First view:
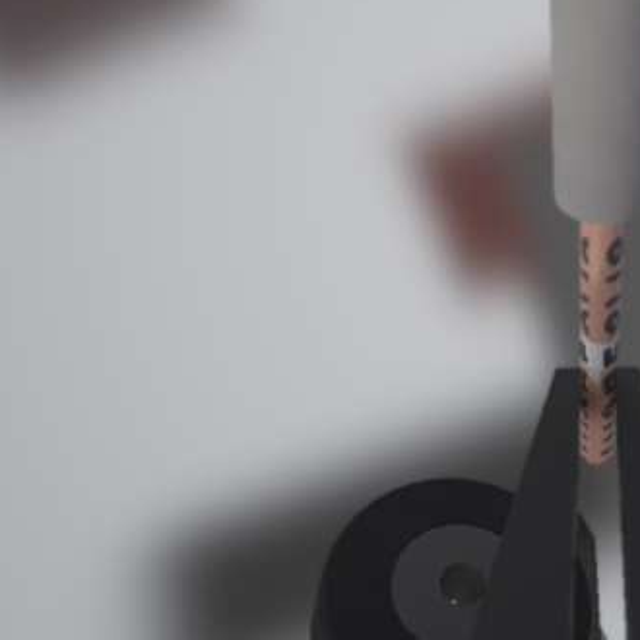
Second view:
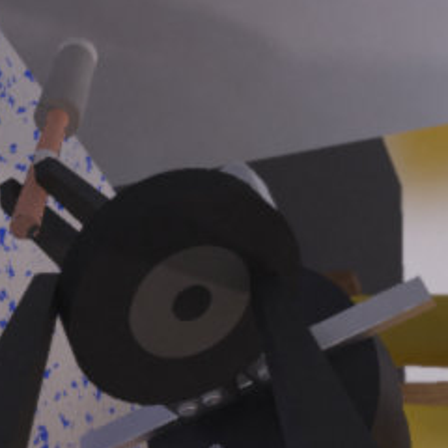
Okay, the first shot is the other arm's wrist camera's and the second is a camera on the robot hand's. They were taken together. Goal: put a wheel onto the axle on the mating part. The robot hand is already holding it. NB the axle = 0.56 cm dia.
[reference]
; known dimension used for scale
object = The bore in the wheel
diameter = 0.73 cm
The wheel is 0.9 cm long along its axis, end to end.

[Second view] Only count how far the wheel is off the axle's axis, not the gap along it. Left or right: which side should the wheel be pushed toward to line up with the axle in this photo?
left
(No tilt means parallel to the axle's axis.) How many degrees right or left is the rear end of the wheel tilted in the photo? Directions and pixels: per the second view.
20° right.
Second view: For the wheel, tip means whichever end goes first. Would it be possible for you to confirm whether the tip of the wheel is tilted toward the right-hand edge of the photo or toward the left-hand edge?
It is tilted toward the left-hand edge.
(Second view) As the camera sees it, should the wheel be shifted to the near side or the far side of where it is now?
the near side
